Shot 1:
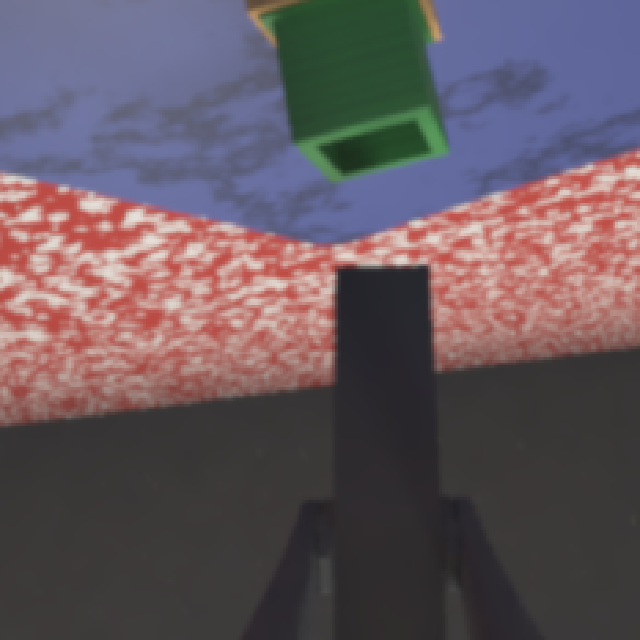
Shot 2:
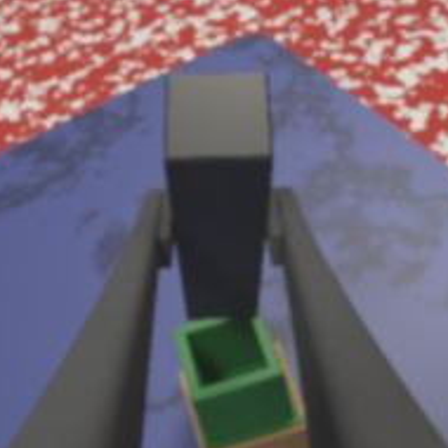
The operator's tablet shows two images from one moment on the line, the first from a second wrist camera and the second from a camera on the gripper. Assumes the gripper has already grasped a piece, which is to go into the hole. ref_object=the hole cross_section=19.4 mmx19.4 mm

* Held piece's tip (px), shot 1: [383, 286]
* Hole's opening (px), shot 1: [376, 149]
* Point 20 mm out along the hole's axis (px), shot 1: [396, 246]
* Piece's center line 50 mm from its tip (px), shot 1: [388, 553]
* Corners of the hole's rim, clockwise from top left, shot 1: [314, 145], [415, 118], [433, 152], [342, 176]
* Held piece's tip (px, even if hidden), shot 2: [221, 288]
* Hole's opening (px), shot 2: [225, 350]
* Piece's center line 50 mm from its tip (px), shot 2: [219, 190]
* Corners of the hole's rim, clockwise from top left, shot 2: [184, 333], [250, 313], [269, 367], [199, 388]
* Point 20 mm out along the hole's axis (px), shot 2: [211, 308]
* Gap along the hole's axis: 27.0 mm
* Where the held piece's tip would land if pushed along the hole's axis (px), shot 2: [239, 346]
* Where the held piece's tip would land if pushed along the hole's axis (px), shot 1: [357, 153]

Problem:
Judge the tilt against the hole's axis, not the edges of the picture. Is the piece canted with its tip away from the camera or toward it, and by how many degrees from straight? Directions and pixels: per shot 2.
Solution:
Tip away from the camera, 18°

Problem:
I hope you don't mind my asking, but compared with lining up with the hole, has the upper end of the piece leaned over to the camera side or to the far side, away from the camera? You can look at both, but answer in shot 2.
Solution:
Camera side

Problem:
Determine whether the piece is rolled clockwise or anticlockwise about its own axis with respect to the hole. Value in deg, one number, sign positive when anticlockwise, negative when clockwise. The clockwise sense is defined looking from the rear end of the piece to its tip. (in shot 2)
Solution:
-14

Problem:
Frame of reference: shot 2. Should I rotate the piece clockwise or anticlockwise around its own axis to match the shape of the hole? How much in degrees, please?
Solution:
Anticlockwise, 14°

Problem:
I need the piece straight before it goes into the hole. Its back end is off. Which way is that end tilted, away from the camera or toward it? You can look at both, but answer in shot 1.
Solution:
Toward the camera.

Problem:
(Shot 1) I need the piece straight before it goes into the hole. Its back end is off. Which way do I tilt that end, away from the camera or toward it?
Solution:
Away from the camera.
